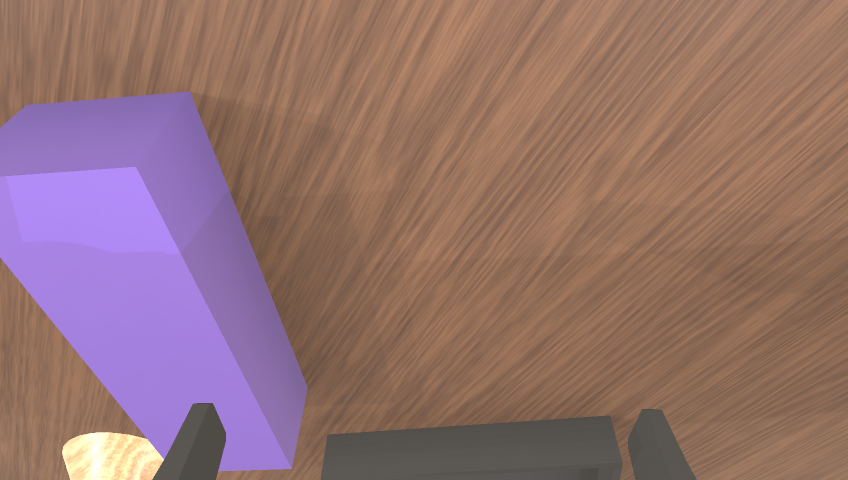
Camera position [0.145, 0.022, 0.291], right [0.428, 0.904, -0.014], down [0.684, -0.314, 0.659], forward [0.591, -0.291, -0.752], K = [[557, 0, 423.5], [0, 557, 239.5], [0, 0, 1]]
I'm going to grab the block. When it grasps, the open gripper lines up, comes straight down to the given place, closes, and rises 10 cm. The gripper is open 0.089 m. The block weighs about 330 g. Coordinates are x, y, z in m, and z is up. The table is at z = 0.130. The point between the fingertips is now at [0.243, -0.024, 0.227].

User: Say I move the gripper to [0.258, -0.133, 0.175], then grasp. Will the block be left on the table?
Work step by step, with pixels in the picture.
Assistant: Open fingertips: [46, 375] and [295, 379]
Their height above the table: 0.045 m
Way in: clear.
Between the pads: nothing. They close 0.003 m short of it.
Answer: Yes

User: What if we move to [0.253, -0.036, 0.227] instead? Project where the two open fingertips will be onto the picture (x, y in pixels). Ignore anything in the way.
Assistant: [208, 449] and [593, 455]

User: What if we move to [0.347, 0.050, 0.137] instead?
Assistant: [592, 307] and [811, 310]

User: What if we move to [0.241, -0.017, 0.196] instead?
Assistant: [274, 297] and [629, 301]
